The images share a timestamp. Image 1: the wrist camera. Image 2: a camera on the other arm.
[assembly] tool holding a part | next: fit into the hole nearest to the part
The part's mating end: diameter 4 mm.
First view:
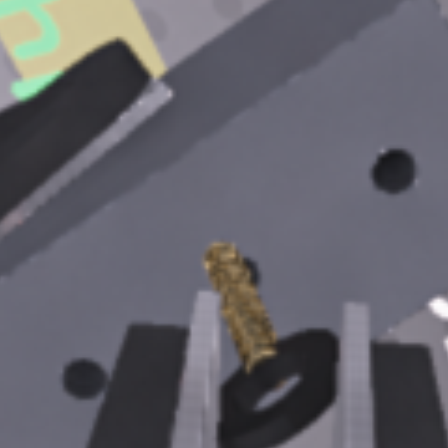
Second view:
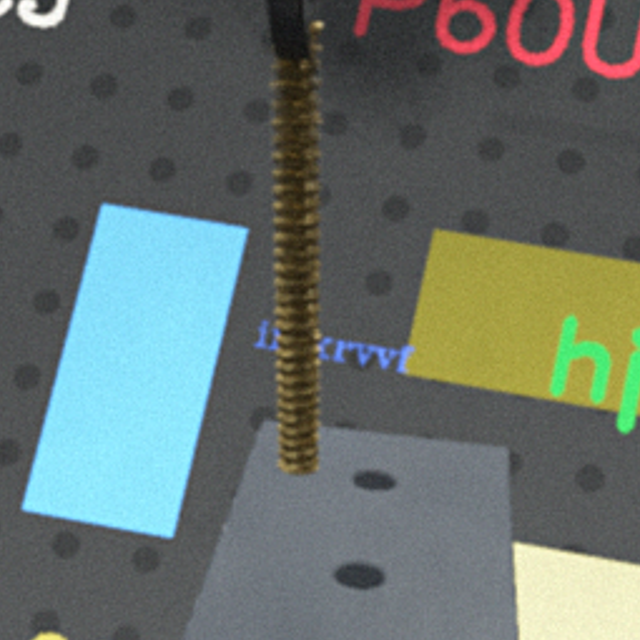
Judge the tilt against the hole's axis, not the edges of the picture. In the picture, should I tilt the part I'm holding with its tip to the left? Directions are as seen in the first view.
No
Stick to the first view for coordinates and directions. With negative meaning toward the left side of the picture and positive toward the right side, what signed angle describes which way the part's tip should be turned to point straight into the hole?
+2°
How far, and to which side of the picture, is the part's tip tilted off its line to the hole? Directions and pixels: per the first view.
2° to the left
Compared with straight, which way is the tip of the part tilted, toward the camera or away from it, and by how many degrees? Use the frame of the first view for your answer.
Away from the camera, 2°
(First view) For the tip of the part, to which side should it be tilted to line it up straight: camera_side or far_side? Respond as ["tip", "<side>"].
["tip", "camera_side"]
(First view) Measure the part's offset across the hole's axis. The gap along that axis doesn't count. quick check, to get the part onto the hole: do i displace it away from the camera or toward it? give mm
away from the camera, 6.4 mm
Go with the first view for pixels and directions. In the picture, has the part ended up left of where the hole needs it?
Yes
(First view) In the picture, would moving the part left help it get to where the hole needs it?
No
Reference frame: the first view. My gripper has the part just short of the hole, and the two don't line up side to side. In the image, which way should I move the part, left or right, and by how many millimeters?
Right, 1.0 mm
